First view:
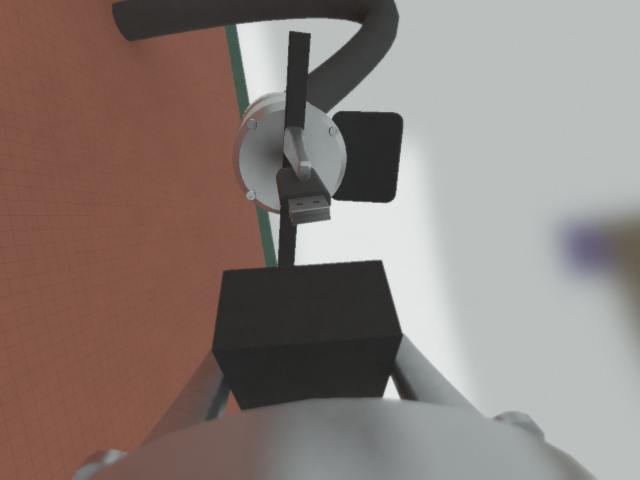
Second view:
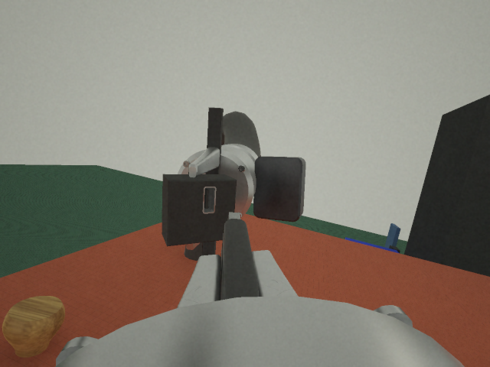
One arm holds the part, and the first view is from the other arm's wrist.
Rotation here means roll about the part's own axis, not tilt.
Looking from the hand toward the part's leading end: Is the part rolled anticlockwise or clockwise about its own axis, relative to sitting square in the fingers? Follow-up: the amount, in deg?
clockwise, 10.4°
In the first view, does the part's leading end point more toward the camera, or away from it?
toward
